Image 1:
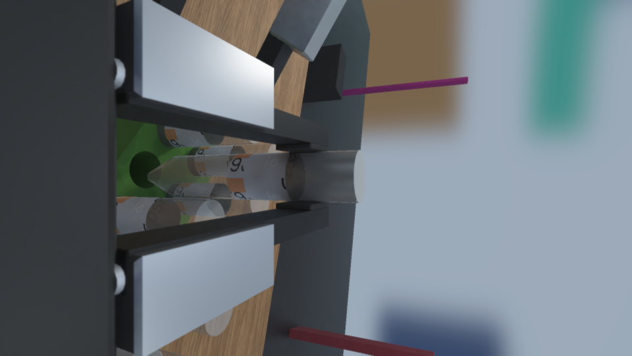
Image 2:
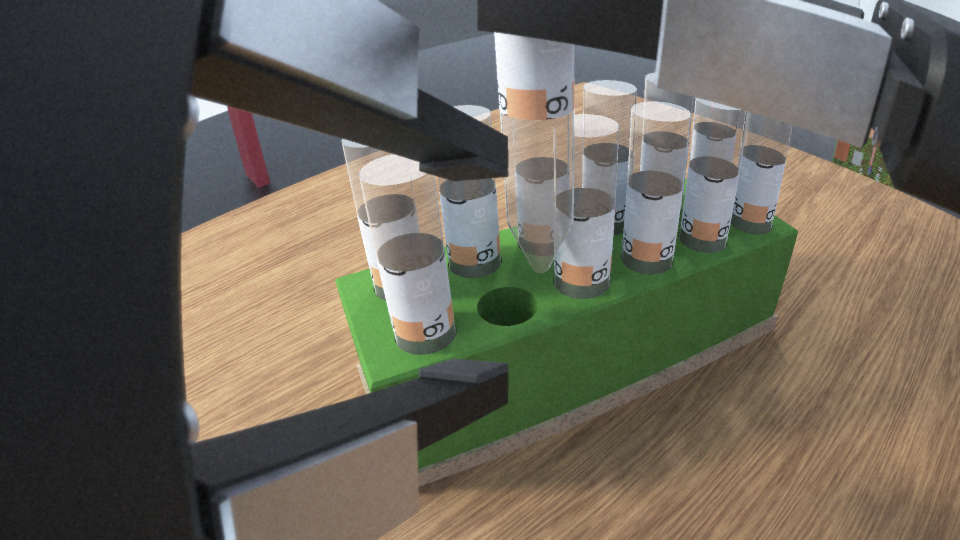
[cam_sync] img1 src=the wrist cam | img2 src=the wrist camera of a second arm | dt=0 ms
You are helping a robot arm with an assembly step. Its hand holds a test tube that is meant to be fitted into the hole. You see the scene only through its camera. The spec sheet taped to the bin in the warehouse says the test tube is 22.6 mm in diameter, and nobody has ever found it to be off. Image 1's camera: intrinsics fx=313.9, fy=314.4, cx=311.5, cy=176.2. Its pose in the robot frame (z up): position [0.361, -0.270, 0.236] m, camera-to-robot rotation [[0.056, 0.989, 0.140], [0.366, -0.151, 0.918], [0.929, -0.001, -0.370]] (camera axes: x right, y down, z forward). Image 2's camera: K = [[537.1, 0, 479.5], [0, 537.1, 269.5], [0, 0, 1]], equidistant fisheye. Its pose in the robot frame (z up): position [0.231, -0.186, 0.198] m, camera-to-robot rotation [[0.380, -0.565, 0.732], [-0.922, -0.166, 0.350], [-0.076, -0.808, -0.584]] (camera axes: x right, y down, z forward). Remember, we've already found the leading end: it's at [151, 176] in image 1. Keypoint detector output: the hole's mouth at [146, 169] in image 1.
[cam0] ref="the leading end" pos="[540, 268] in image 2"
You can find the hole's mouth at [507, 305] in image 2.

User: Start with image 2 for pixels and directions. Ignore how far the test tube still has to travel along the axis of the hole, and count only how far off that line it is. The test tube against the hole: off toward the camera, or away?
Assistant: toward the camera
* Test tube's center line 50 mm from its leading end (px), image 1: [223, 176]
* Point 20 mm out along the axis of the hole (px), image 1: [170, 169]
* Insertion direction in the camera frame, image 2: [0.08, 0.81, 0.58]
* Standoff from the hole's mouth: 18.5 mm
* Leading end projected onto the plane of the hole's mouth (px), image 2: [541, 307]
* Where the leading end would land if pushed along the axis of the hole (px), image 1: [128, 176]

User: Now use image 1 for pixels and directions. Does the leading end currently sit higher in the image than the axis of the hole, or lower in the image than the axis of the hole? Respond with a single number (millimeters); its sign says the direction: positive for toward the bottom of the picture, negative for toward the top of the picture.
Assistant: 4.2

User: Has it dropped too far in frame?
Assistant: Yes
